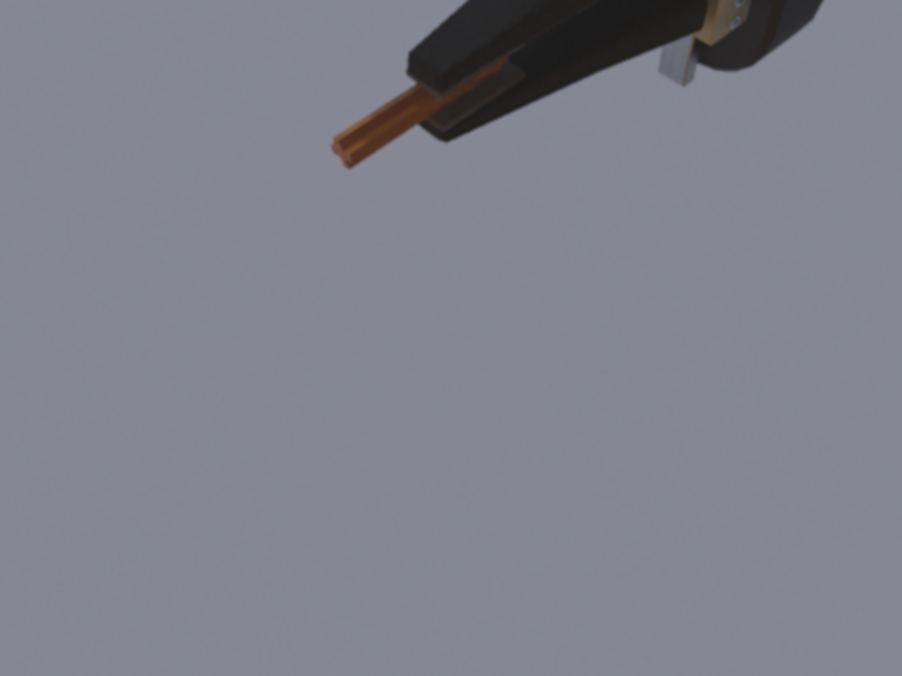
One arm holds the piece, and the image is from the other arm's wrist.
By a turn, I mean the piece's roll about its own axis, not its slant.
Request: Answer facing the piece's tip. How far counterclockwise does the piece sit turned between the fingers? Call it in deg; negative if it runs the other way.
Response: 17
